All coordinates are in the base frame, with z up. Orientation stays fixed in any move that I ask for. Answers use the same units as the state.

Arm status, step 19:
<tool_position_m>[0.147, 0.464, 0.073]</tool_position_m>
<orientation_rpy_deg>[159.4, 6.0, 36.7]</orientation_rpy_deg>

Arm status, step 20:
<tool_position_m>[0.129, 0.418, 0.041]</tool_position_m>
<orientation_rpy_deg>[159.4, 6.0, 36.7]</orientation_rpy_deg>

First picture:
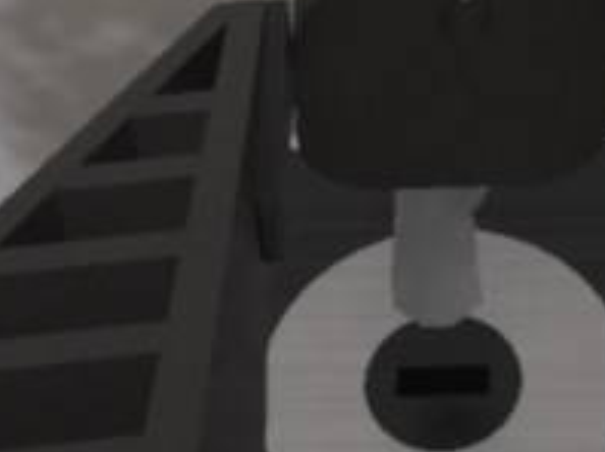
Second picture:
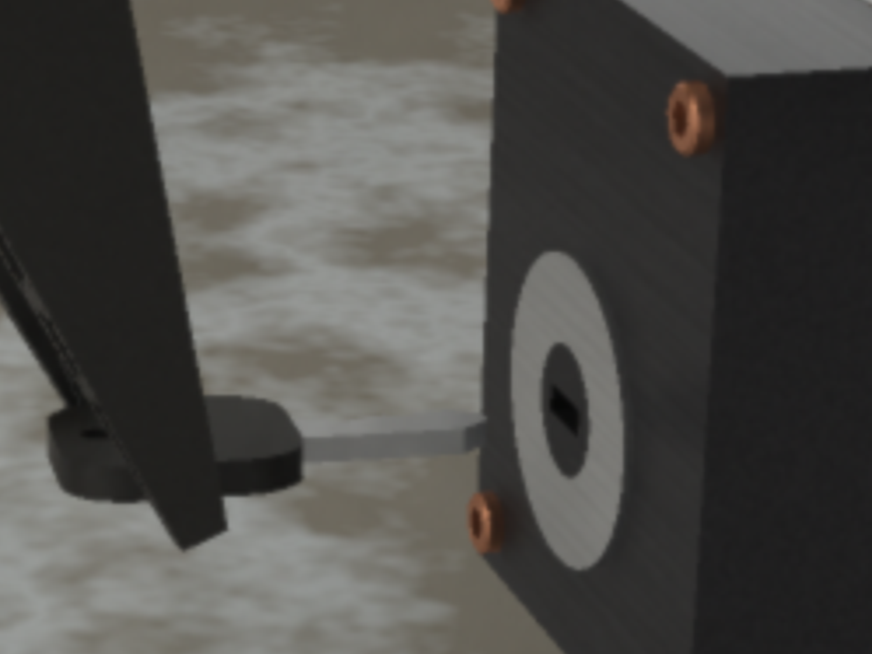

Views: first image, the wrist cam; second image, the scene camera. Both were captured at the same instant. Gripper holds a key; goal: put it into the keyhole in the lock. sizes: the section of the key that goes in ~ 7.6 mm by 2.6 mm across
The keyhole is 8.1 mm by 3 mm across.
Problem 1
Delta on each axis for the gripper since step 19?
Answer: [-0.018, -0.046, -0.032]

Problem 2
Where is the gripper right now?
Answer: [0.129, 0.418, 0.041]
